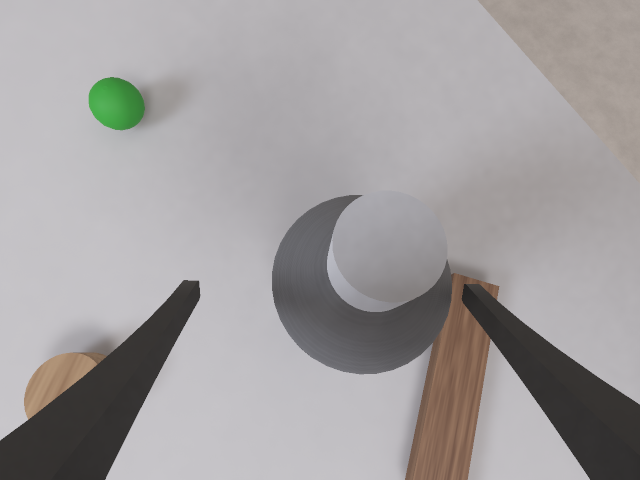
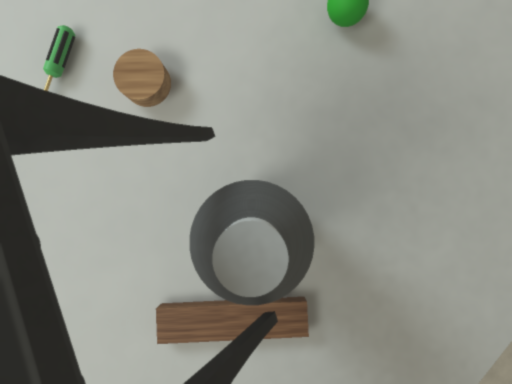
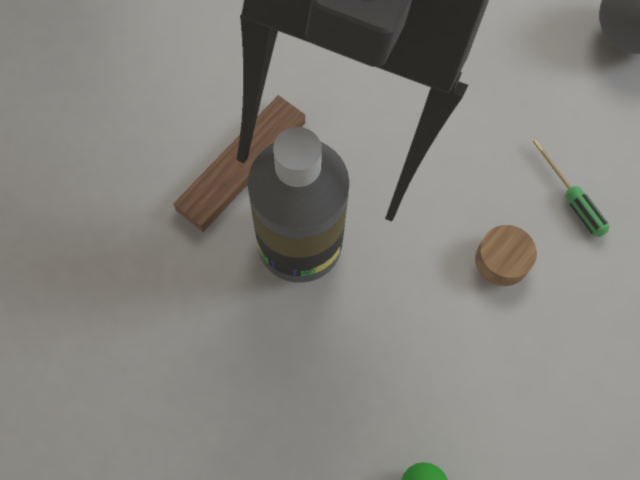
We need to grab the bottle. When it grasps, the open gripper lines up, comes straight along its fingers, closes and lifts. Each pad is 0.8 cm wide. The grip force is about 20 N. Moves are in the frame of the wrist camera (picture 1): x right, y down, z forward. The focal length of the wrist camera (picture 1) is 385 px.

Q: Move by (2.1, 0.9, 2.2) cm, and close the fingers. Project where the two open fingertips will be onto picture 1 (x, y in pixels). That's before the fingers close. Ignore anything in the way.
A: (266, 302) and (492, 305)

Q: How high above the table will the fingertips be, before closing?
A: 7.8 cm

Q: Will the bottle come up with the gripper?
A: Yes

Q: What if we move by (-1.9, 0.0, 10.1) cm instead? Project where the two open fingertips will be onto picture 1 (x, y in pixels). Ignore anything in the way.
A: (219, 268) and (374, 270)

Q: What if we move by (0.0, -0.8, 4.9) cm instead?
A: (230, 259) and (426, 262)
